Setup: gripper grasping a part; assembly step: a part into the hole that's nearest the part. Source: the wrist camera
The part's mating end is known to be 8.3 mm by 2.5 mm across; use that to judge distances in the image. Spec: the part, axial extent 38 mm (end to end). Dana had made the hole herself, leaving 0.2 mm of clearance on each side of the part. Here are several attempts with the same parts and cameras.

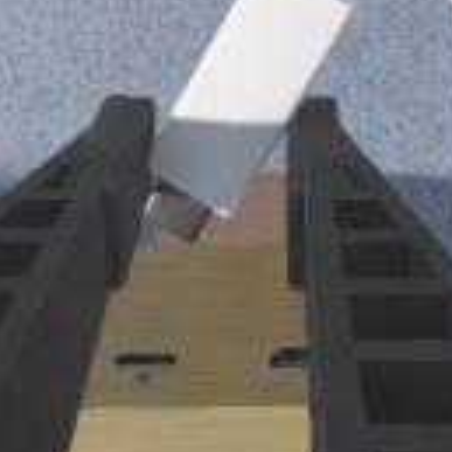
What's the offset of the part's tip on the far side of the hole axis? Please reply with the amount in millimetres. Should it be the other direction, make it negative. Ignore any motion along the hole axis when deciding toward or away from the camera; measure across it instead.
1.4
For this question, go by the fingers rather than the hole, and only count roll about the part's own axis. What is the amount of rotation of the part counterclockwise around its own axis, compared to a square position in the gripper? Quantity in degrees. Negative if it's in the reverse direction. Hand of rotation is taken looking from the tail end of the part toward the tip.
-10
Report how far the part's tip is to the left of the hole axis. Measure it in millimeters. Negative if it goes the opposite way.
-3.7
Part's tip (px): (166, 227)
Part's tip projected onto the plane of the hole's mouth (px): (173, 351)
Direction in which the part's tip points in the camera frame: [-0.50, 0.83, 0.26]

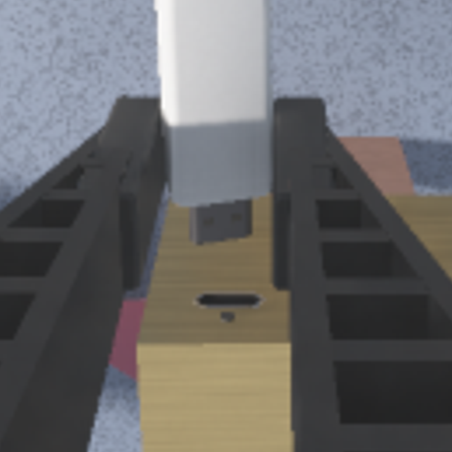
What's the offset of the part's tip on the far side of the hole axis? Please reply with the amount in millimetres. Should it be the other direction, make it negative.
-2.0
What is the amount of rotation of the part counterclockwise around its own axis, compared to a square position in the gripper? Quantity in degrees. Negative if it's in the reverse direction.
16
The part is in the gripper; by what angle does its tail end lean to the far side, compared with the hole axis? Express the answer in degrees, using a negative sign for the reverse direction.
-2
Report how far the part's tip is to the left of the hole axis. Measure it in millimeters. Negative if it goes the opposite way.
0.9
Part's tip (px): (221, 237)
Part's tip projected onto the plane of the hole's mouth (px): (222, 308)
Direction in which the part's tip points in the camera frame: [0.01, 0.94, 0.35]

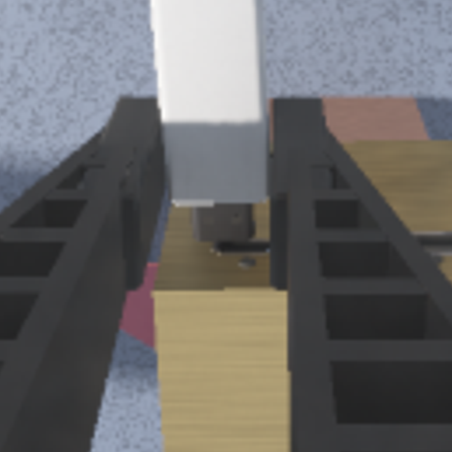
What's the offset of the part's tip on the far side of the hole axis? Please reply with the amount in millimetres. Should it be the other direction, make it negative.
2.2
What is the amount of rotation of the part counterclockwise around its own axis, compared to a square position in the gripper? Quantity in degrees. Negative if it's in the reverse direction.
0
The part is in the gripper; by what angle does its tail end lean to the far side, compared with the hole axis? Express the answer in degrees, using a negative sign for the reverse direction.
-3
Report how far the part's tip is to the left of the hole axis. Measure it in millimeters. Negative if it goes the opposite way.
3.1
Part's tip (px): (224, 237)
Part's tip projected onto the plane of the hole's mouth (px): (224, 238)
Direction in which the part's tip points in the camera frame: [0.03, 0.92, 0.38]

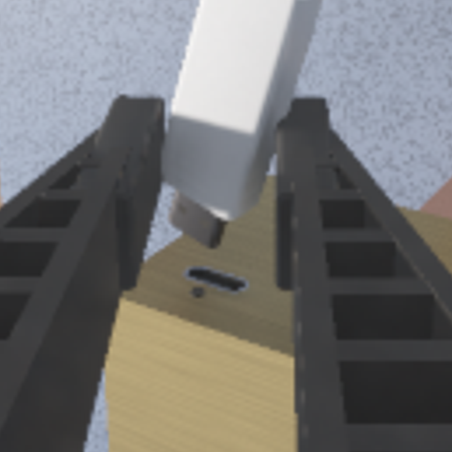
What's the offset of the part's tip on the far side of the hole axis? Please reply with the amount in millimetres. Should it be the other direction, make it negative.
1.7
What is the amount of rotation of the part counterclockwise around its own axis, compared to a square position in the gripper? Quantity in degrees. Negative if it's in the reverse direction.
-32
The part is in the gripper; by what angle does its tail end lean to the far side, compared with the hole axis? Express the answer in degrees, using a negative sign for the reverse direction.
-9
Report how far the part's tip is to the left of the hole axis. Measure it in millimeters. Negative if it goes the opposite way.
2.9
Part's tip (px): (193, 233)
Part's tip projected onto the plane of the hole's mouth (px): (194, 273)
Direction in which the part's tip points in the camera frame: [-0.27, 0.87, 0.41]

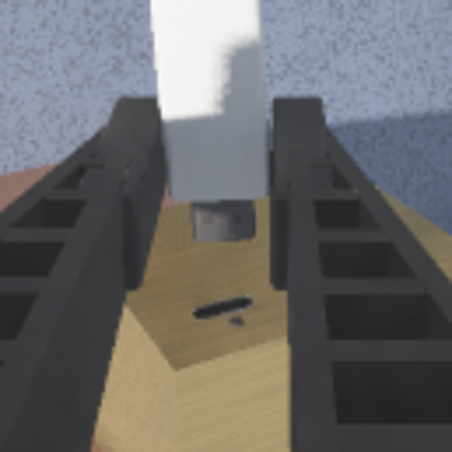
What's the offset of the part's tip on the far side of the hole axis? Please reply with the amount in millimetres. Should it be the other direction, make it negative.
-2.1
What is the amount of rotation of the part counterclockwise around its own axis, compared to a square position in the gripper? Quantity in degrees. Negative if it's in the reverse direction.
0
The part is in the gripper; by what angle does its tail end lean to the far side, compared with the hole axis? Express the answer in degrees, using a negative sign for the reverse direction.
0
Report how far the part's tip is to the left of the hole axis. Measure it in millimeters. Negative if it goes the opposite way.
-0.6
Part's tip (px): (224, 237)
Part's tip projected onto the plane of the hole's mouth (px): (227, 316)
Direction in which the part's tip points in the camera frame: [0.05, 0.95, 0.31]

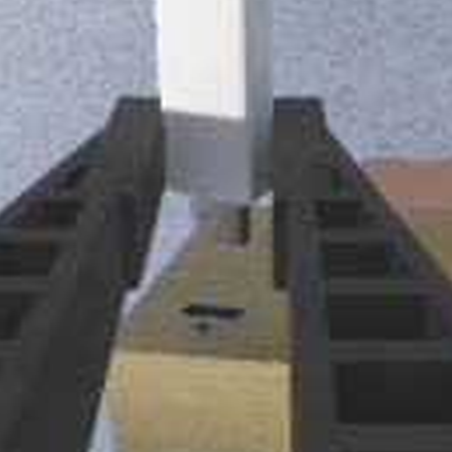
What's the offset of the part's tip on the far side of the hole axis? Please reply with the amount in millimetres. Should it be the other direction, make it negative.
4.6
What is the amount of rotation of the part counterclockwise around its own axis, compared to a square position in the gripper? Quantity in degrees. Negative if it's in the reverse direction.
-26
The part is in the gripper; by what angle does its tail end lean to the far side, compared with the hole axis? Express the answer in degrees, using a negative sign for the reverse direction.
-2
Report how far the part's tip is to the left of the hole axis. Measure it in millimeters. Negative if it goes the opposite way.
-2.4
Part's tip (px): (221, 238)
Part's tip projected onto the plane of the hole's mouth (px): (228, 291)
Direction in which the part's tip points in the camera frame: [0.01, 0.96, 0.29]
